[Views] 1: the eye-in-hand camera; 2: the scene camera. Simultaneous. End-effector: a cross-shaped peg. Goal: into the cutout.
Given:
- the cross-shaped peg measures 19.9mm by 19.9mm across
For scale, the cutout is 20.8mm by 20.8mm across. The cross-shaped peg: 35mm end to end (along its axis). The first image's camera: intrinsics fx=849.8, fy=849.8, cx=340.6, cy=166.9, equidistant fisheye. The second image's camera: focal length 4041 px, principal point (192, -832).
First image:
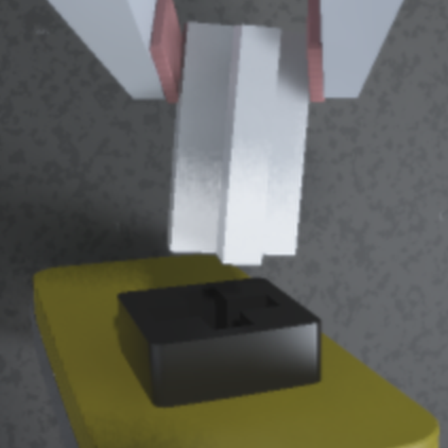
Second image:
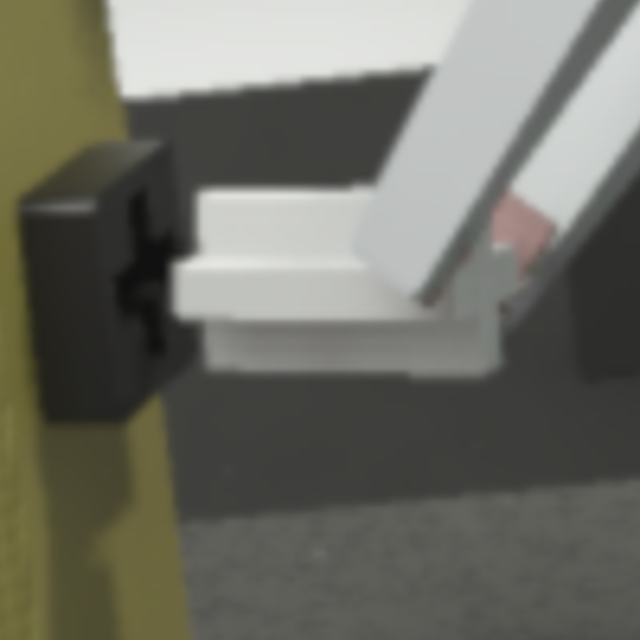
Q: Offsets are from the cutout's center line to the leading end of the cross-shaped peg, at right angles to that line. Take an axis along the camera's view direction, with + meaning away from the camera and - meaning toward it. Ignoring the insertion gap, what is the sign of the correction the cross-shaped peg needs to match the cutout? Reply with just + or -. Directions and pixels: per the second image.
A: +

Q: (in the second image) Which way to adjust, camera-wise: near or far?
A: Far.

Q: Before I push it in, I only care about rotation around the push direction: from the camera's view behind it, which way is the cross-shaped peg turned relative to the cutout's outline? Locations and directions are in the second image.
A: Clockwise

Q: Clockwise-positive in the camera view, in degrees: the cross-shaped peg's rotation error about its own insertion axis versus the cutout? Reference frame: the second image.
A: 8°

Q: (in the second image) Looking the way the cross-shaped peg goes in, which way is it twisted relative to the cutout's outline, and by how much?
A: Clockwise, 8°

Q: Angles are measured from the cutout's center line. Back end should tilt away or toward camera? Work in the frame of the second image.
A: away

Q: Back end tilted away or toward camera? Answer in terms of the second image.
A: toward

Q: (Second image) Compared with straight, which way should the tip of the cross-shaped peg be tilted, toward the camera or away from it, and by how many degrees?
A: Toward the camera, 5°

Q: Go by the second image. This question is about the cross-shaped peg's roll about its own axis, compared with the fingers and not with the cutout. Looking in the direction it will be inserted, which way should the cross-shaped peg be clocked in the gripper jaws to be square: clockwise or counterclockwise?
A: Clockwise

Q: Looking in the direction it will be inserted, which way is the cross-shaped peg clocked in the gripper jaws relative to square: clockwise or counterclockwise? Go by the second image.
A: Counterclockwise

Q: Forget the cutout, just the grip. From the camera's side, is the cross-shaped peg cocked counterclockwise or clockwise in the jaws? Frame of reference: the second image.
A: counterclockwise

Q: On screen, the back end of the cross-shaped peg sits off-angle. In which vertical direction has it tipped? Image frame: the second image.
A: Down

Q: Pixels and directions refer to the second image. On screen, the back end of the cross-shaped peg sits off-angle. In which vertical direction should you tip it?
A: Up
